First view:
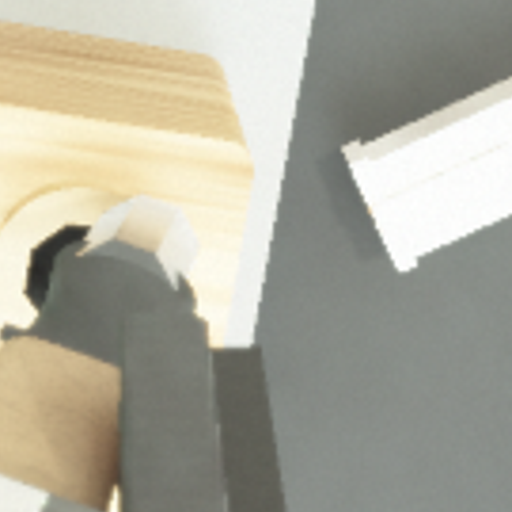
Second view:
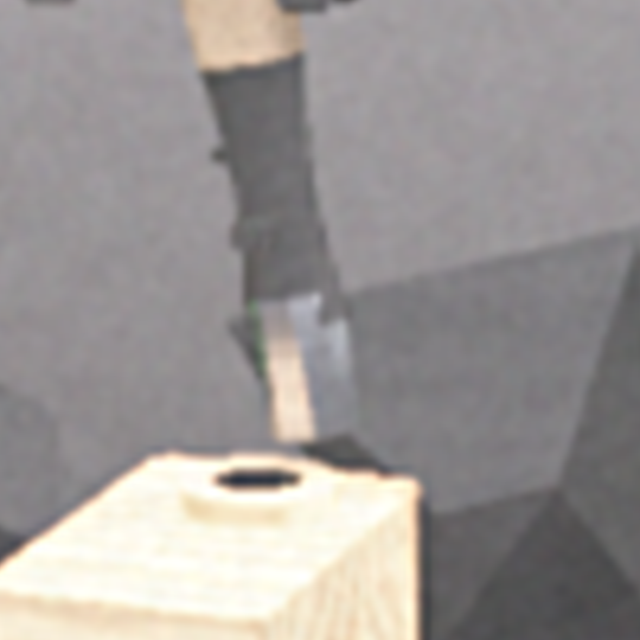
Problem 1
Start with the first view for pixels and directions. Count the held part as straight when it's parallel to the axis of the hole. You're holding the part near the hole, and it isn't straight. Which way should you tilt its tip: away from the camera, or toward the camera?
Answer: toward
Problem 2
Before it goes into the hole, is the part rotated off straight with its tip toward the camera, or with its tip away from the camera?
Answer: It's rotated with its tip away from the camera.
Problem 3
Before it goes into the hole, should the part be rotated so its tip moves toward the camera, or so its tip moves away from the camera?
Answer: It should be rotated so its tip moves toward the camera.
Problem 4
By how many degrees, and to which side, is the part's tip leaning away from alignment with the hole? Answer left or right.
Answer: 11 degrees, right
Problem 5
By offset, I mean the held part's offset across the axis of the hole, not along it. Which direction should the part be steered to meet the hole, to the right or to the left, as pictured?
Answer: It should be steered to the left.
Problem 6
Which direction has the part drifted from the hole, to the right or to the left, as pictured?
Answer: It has drifted to the right.
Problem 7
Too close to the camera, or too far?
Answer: Too close.
